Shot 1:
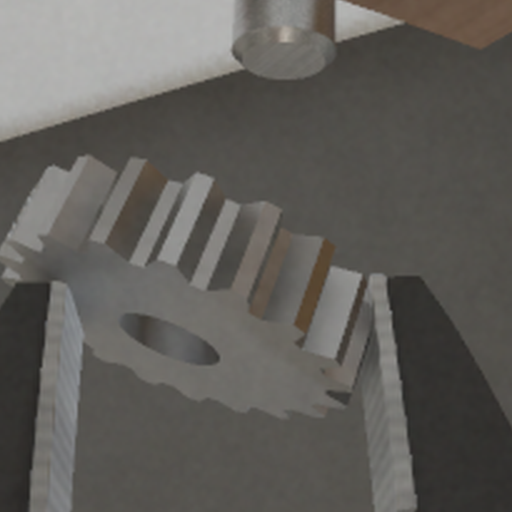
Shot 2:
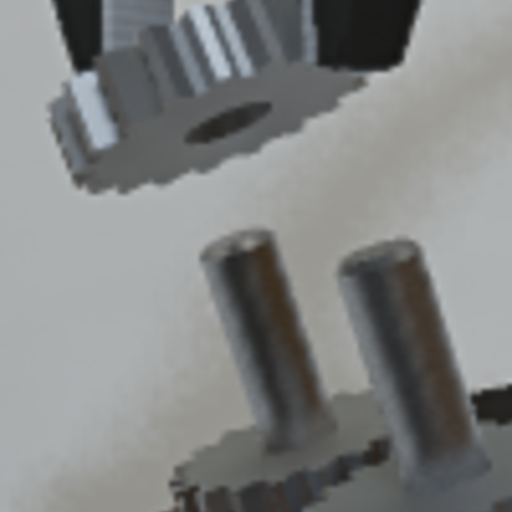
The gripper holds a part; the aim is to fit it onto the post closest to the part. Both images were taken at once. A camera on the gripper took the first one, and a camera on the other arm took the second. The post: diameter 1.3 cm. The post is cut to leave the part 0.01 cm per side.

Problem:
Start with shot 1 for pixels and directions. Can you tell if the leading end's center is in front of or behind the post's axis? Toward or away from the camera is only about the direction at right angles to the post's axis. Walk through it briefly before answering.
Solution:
Shot 1: leading end at [199, 268], post at [283, 61]
Shot 2: leading end at [228, 123], post at [375, 250]
Let g be the gap along the axis, d the offset away from shot 1's camera, and s the offset to the right in shot 1
s ≈ -9.3 mm
In shot 1 it looks 25.9 mm out along the axis: 0.89 g + 0.45 d + 0.02 s = 25.9
In shot 2 it looks 22.9 mm out along the axis: 0.98 g - 0.14 d - 0.12 s = 22.9
Solving: g = 23.8 mm, d = 10.9 mm
Answer: Behind
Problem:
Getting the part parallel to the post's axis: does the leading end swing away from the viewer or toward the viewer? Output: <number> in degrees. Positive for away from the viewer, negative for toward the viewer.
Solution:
-13
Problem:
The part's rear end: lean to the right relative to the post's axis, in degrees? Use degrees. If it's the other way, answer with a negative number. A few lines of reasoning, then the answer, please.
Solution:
Leading end at [199, 268]
10 mm back along its center line: [169, 337]
If it were straight, that would be at [194, 346]
The difference has a component of 24.7 px to the left
At about 8.26 px/mm, that's 24.7 / 8.26 = 3.0 mm
Its rear end leans asin(3.0 / 10) = 17° that way, so its leading end points to the right
Answer: -17
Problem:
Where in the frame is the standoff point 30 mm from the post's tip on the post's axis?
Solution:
[276, 305]
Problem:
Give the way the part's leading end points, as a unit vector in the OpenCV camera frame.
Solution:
[0.35, -0.77, 0.53]
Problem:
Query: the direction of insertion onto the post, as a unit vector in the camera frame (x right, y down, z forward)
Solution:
[0.05, -0.93, 0.37]
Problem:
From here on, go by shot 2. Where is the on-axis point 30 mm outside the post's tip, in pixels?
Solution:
[311, 48]
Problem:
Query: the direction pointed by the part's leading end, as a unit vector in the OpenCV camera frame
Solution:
[0.41, 0.90, -0.13]
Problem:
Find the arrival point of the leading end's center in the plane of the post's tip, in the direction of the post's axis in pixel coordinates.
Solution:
[280, 284]
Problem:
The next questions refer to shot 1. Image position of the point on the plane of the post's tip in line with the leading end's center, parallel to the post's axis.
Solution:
[210, 95]
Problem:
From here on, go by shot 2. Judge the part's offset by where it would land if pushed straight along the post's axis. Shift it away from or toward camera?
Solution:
Away
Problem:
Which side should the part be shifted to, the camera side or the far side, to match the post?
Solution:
The far side, 2.2 mm.
